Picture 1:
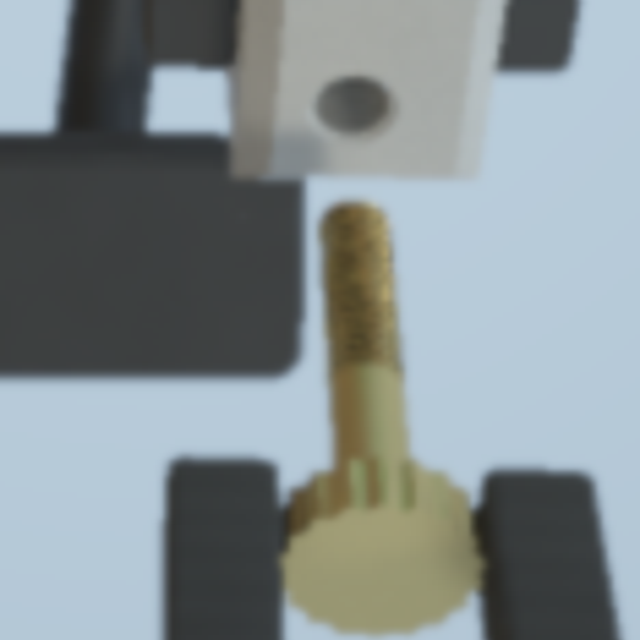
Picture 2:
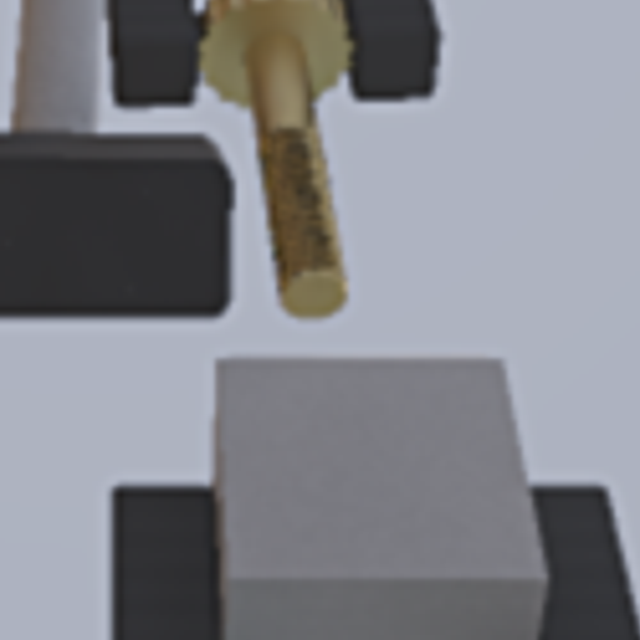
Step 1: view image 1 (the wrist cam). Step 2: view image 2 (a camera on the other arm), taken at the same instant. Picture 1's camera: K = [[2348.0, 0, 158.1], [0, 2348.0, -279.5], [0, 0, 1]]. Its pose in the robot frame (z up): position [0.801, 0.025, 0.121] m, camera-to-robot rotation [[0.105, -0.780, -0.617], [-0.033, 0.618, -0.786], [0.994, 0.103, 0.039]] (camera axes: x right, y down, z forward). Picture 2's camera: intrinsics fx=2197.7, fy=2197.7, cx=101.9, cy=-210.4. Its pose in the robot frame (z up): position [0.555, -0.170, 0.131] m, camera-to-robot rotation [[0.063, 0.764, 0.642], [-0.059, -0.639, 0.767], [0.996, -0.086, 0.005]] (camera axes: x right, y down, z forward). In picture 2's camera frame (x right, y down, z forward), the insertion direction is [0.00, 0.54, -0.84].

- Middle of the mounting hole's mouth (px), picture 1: [353, 110]
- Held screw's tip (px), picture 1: [353, 223]
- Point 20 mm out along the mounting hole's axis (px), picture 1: [385, 322]
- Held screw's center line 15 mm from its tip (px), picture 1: [367, 397]
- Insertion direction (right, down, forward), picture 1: [-0.03, -0.52, 0.85]
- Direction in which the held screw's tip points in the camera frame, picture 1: [0.01, -0.55, 0.84]
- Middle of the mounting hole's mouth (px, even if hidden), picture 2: [329, 421]
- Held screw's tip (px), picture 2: [314, 297]
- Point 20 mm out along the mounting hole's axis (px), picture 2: [305, 206]
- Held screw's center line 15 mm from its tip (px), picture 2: [288, 142]
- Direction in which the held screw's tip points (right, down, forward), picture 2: [0.04, 0.57, -0.82]
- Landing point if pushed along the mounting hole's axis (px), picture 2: [324, 388]
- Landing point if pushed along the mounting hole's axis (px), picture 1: [342, 143]
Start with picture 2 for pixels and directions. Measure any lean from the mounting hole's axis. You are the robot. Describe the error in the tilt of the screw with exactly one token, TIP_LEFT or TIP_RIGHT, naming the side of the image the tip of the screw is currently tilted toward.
TIP_RIGHT
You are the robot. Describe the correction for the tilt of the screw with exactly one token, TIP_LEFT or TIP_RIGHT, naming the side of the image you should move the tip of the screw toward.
TIP_LEFT
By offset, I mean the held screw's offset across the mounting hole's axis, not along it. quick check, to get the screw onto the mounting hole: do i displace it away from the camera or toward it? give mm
away from the camera, 3.1 mm
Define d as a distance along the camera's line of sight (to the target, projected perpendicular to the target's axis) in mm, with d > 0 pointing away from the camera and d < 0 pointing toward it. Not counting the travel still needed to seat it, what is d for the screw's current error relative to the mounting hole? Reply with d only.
-3.1
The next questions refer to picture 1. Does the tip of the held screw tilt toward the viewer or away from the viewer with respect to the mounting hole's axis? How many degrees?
1.2° toward
